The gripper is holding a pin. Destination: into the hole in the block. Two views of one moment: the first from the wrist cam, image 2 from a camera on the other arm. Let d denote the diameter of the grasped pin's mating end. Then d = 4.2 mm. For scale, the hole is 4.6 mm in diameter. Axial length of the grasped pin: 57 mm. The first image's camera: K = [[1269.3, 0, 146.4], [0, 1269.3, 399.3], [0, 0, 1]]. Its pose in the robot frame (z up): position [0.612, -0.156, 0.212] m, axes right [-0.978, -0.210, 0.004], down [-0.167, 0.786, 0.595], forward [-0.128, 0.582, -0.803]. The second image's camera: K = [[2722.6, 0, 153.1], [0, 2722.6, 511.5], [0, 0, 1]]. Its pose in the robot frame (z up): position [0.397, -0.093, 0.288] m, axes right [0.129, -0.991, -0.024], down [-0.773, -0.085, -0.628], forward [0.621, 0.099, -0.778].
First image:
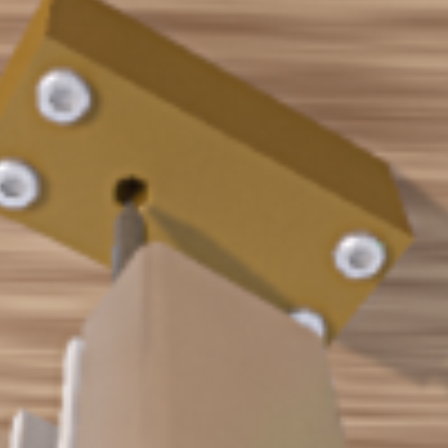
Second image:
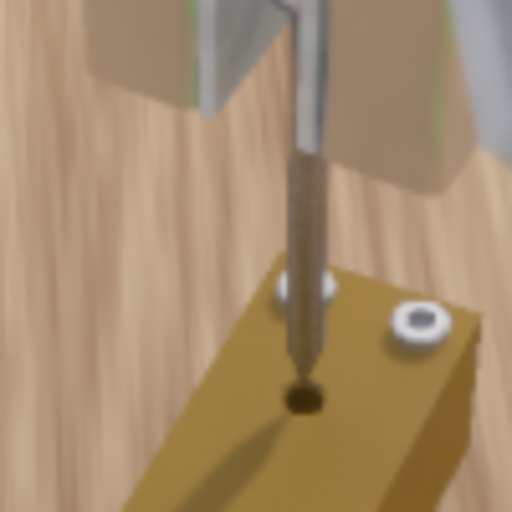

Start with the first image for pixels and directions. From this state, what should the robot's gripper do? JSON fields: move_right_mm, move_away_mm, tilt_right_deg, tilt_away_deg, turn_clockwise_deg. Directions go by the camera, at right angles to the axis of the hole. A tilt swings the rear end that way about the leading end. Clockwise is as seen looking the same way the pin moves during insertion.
{"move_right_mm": 0.1, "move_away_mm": 0.0, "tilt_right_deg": 0, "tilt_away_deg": 0, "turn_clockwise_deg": 0}
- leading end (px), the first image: (130, 202)
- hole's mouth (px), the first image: (131, 194)
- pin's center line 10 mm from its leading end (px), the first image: (130, 240)
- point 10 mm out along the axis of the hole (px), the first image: (131, 231)
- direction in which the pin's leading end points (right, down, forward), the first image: [0.00, -0.60, 0.80]
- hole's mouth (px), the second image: (303, 397)
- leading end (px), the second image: (304, 382)
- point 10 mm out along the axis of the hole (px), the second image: (305, 336)
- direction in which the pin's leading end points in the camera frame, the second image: [0.03, 0.63, 0.78]
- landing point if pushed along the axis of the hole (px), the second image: (303, 396)
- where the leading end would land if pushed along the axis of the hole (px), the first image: (131, 194)
